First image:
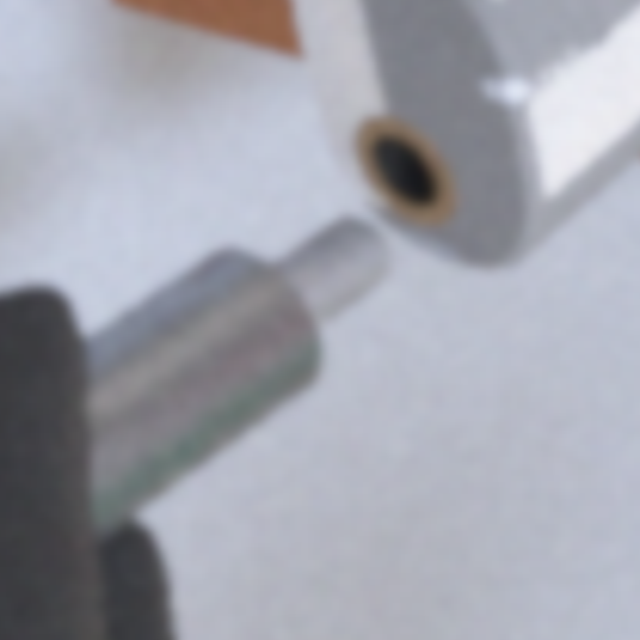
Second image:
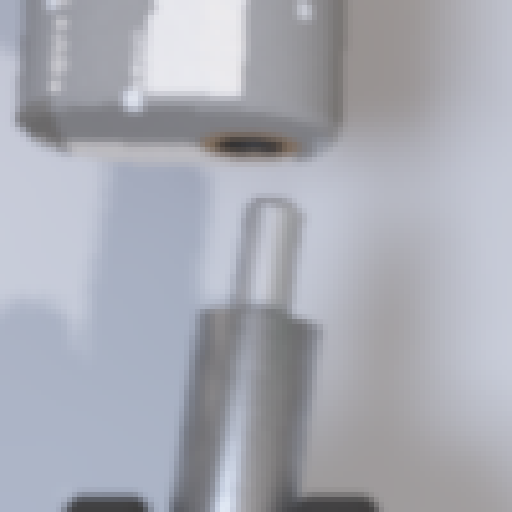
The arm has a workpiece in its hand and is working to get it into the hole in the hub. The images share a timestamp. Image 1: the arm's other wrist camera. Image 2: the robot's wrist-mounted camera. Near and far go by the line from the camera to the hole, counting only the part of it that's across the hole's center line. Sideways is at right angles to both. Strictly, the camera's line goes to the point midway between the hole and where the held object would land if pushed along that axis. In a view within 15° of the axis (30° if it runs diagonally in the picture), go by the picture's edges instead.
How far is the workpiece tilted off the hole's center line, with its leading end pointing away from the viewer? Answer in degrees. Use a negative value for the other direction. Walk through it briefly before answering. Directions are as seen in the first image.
If it were straight, the workpiece would be seen about 57° from end-on
It's seen about 54° from end-on
Its back end leans 57 - 54 = 3° toward the viewer, so its leading end points away from the viewer
Answer: 3
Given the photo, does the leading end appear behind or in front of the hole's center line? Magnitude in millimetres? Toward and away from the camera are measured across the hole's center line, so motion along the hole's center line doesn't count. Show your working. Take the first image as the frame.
The first image: leading end at [369, 244], hole at [404, 170]
The second image: leading end at [275, 203], hole at [249, 145]
Let g be the gap along the axis, d the offset away from the first image's camera, and s the offset downward in the first image
s ≈ 2.3 mm
In the first image it looks 5.1 mm out along the axis: 0.82 g + 0.57 d = 5.1
In the second image it looks 2.5 mm across the axis (right is positive): 0.7 d + 0.72 s = 2.5
Solving: g = 5.4 mm, d = 1.2 mm
Answer: 1.2 mm behind
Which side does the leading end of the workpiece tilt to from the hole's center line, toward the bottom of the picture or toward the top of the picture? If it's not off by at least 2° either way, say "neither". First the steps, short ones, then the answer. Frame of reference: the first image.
Leading end at [369, 244]
20 mm back along its center line: [166, 386]
If it were straight, that would be at [171, 408]
The difference has a component of 20.1 px toward the top of the picture
At about 15.37 px/mm, that's 20.1 / 15.37 = 1.3 mm
Its back end leans asin(1.3 / 20) = 4° that way, so its leading end points toward the bottom of the picture
Answer: Down
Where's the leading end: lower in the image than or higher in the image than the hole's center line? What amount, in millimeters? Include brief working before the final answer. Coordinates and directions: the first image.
Leading end at [369, 244], hole at [404, 170]
Gap along the axis ≈ 5.4 mm
Pushed straight in, it lands at [419, 202]
Its miss has a component of 33.7 px toward the bottom of the picture
Scale that way ≈ 14.36 px/mm
Offset = 33.7 / 14.36 = 2.3 mm
Answer: 2.3 mm lower
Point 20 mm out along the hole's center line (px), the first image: [210, 329]
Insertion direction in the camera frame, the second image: [0.04, -0.98, 0.18]
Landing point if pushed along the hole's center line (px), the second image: [277, 144]
